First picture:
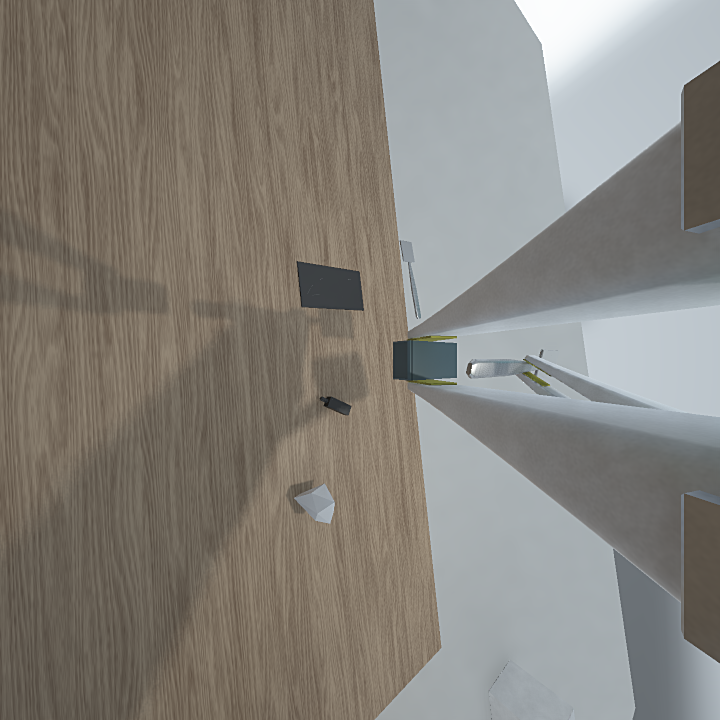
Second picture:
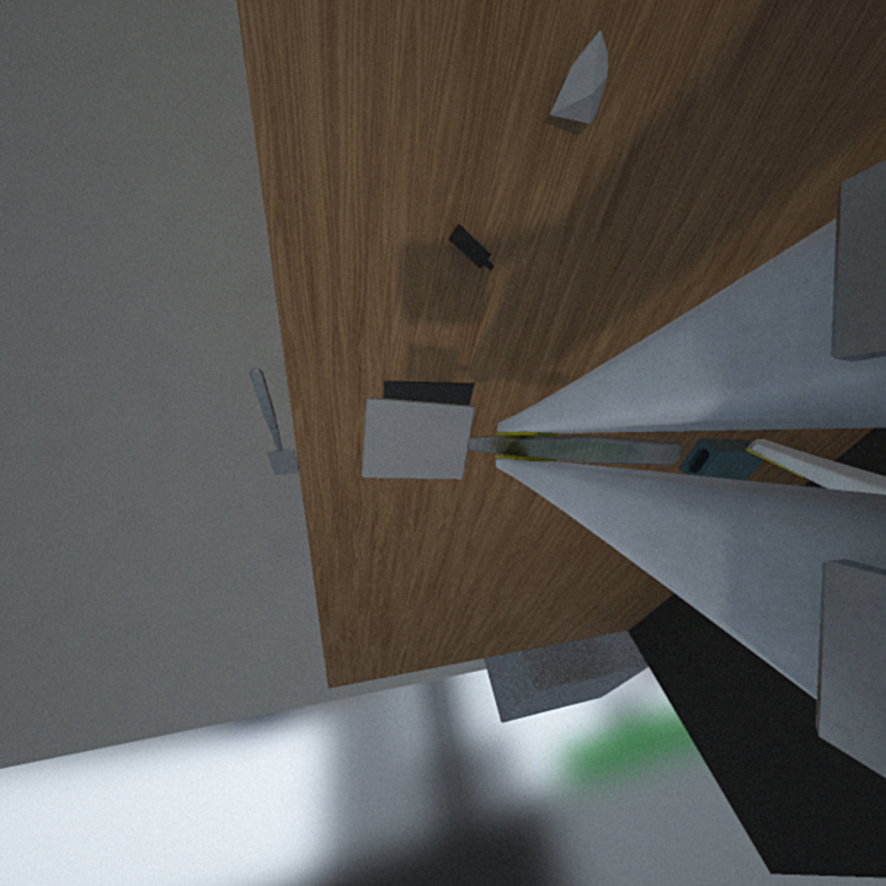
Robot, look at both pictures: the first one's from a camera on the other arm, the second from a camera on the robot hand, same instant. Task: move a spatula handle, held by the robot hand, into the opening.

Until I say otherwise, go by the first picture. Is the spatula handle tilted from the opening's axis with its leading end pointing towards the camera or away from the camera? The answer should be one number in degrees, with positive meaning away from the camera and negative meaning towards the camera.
-3
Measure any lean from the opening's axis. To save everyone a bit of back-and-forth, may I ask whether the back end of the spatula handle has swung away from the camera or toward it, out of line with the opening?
Away
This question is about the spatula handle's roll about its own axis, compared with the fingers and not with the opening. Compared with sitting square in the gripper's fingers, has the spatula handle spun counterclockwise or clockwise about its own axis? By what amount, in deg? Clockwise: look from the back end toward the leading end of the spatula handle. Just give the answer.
20° clockwise
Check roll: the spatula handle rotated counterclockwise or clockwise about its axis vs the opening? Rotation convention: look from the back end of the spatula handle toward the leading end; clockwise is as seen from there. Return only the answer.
counterclockwise
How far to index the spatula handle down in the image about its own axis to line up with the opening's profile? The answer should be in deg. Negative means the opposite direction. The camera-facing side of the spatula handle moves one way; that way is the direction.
-14
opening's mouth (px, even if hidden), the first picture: (448, 360)
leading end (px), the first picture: (469, 368)
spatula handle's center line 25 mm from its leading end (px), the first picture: (489, 368)
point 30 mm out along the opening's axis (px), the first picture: (477, 360)
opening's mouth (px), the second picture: (697, 460)
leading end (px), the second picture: (678, 453)
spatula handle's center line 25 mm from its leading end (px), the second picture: (637, 451)
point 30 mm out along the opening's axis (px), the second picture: (654, 460)
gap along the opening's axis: 0.0189 m
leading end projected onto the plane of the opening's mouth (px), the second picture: (705, 453)
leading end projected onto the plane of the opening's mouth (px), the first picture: (450, 369)
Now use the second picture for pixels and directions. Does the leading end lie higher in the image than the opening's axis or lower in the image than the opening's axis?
higher
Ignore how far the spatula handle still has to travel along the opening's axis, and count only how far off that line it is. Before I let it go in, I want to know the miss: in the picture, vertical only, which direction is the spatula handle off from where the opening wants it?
Up
